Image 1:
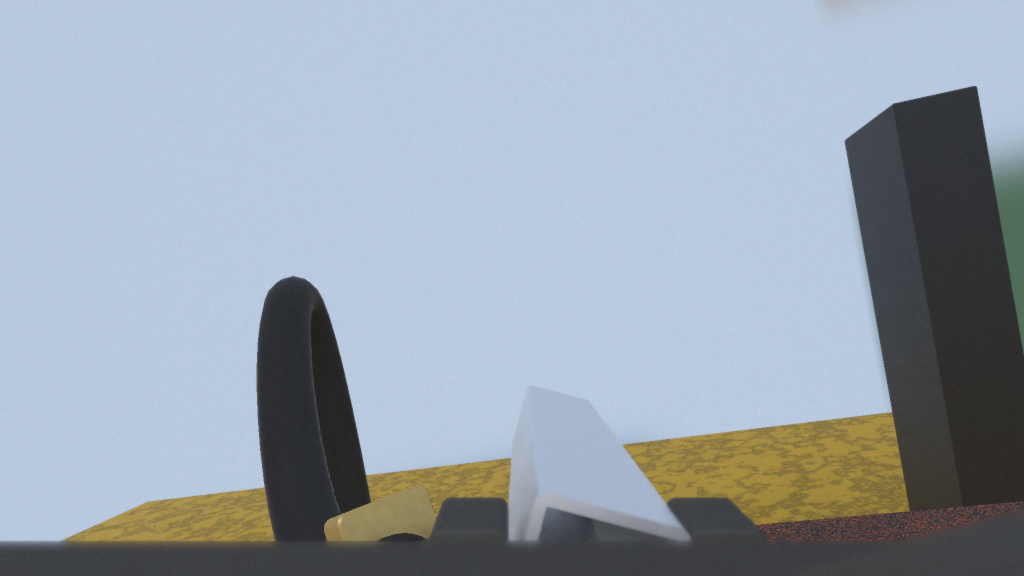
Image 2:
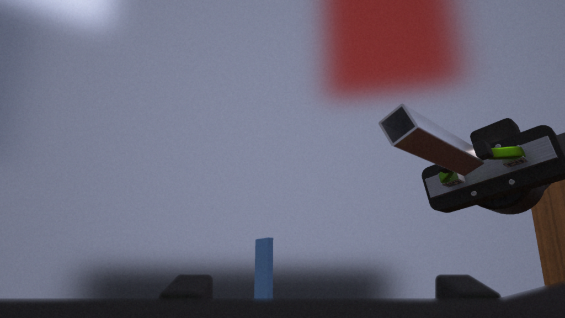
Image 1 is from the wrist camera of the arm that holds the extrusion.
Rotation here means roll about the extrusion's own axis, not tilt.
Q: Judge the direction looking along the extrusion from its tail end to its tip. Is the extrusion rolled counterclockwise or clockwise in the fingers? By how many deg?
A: clockwise, 14.6 deg
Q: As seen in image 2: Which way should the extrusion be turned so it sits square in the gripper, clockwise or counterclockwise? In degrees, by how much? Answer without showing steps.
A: clockwise, 14.6 deg
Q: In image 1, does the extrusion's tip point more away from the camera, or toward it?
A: away
